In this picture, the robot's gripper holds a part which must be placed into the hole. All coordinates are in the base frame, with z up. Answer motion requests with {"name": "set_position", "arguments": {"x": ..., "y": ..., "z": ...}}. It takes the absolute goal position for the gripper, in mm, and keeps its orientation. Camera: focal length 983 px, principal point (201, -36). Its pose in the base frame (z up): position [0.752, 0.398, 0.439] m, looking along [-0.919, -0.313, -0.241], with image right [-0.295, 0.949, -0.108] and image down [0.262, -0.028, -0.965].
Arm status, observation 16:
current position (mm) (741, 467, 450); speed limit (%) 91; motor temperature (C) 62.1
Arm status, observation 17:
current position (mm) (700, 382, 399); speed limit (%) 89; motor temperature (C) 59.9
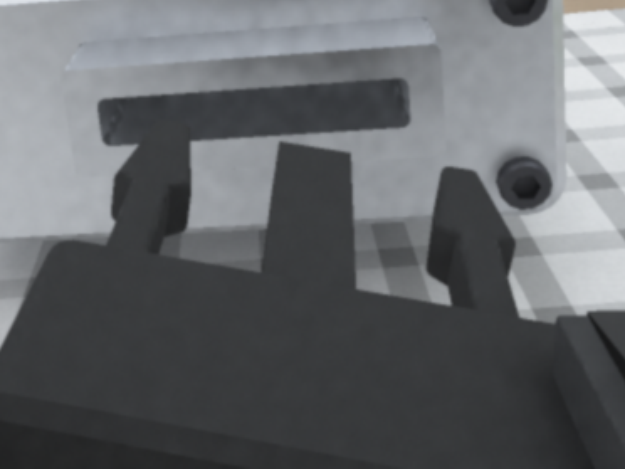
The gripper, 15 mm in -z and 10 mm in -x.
{"name": "set_position", "arguments": {"x": 690, "y": 382, "z": 384}}
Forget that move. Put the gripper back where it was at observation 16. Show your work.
Now at (700, 382, 399)
Move by (41, 85, 51)
x: 700 + 41 = 741
y: 382 + 85 = 467
z: 399 + 51 = 450
Final answer: {"name": "set_position", "arguments": {"x": 741, "y": 467, "z": 450}}
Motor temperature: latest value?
59.9 C
